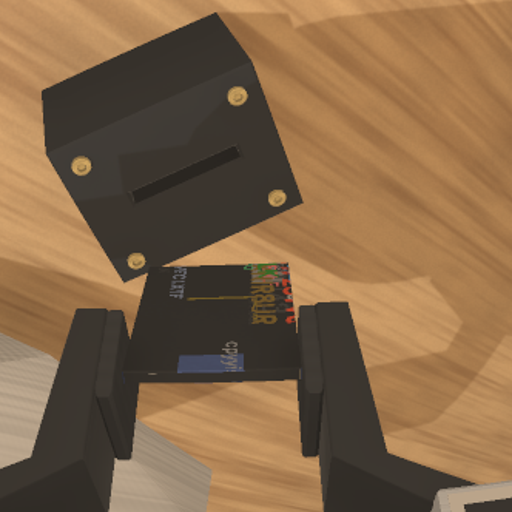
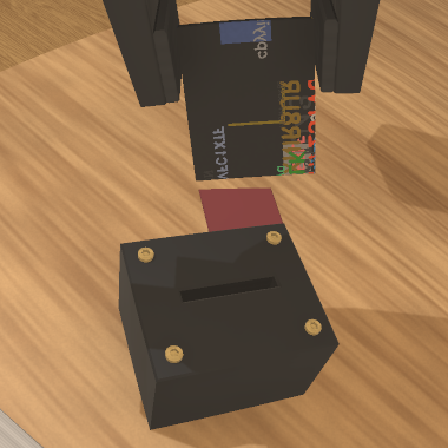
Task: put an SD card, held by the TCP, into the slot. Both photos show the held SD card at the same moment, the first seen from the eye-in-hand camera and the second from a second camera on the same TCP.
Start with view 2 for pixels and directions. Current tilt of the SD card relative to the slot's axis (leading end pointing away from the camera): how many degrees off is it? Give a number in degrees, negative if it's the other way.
-11
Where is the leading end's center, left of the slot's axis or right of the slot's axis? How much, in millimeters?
Left, 2.1 mm
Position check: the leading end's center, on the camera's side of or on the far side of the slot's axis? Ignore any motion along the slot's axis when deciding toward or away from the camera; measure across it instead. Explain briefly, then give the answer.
View 2: leading end at (255, 174), slot at (230, 287)
View 1: leading end at (218, 269), slot at (185, 176)
Let g be the gap along the axis, d the offset away from view 2's camera, and s the offset to the right in view 2
s ≈ -2.1 mm
In view 2 it looks 23.2 mm out along the axis: 0.6 g + 0.8 d + 0.01 s = 23.2
In view 1 it looks 17.2 mm out along the axis: 0.56 g - 0.73 d + 0.38 s = 17.2
Solving: g = 35.4 mm, d = 2.5 mm
So: Far side
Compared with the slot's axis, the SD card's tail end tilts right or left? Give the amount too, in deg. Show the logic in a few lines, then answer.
Leading end at (255, 174)
30 mm back along its center line: (245, 30)
If it were straight, that would be at (294, 49)
The difference has a component of 53.9 px left
At about 5.84 px/mm, that's 53.9 / 5.84 = 9.2 mm
Its tail end leans asin(9.2 / 30) = 18° that way, so its leading end points right
So: Left, 18°
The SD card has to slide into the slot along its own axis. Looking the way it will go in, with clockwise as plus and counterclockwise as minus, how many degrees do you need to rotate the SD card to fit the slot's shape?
-18°
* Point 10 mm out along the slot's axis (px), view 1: (195, 201)
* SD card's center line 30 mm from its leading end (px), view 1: (211, 369)
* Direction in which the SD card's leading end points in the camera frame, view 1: [0.02, -0.29, 0.96]
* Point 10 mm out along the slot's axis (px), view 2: (238, 263)
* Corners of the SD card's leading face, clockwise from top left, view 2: (196, 176), (313, 169), (315, 174), (195, 181)
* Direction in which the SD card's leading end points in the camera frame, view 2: [0.05, 0.72, 0.69]
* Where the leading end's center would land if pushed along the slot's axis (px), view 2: (224, 276)
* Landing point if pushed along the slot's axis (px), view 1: (178, 165)
